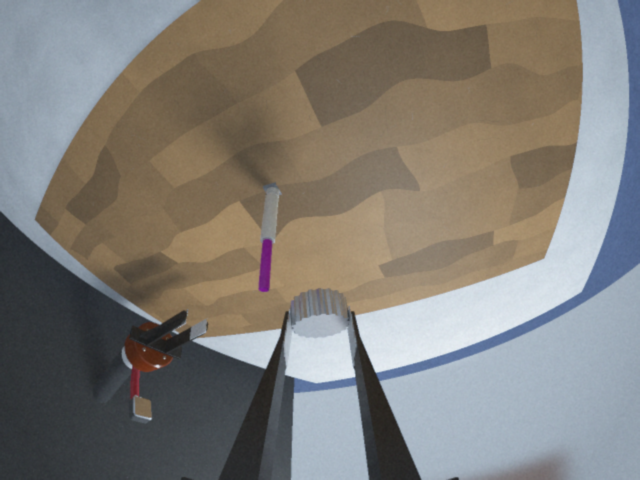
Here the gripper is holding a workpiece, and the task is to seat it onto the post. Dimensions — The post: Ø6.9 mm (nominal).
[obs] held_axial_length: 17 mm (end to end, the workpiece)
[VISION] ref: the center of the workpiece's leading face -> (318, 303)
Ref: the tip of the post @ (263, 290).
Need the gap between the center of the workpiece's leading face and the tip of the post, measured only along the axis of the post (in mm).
3
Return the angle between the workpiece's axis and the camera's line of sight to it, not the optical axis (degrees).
61
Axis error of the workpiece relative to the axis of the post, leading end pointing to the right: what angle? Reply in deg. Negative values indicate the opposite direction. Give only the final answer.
-3
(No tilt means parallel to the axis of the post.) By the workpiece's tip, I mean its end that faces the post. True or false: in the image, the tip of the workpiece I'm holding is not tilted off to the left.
False
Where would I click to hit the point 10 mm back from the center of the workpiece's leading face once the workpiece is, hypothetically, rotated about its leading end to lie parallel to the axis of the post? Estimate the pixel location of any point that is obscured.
(318, 318)
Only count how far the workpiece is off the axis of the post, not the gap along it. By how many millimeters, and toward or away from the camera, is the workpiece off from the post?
12 mm away from the camera.
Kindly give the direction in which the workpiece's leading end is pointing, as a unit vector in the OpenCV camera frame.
[-0.11, -0.72, 0.68]
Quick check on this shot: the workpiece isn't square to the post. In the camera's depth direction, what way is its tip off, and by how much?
Away from the camera, 9°
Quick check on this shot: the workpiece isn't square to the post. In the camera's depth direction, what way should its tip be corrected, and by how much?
Toward the camera, 9°
